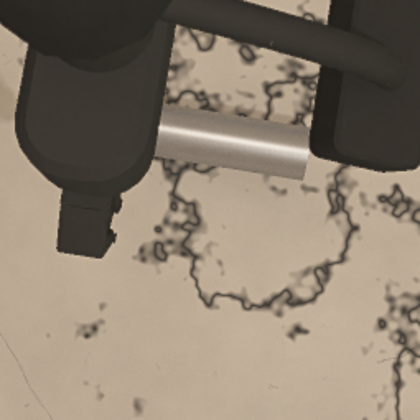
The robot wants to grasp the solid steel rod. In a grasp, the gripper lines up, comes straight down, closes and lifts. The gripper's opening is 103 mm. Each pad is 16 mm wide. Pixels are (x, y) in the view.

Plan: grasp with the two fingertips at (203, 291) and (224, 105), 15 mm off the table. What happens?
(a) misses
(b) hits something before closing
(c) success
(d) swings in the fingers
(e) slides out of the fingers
c
